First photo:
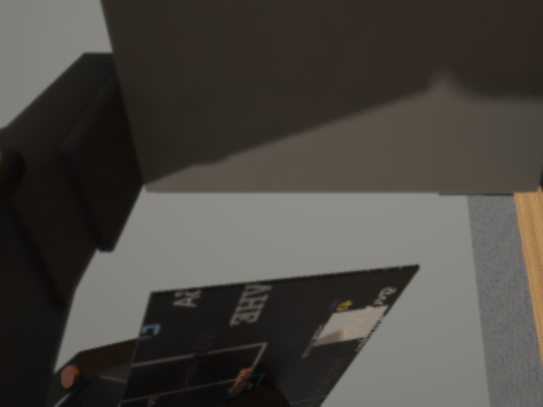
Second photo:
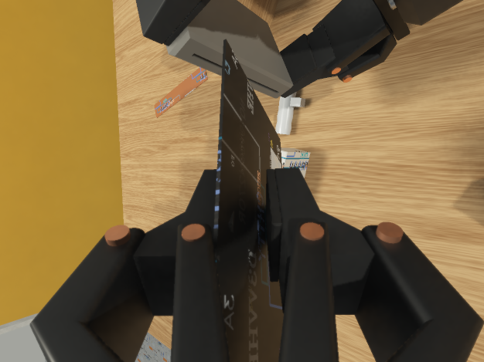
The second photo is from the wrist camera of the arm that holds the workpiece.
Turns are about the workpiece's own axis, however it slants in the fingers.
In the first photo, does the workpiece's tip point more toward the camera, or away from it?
toward
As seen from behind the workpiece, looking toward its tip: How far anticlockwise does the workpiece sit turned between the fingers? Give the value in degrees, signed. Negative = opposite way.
22
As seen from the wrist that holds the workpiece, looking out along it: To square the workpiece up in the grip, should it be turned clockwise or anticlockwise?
clockwise
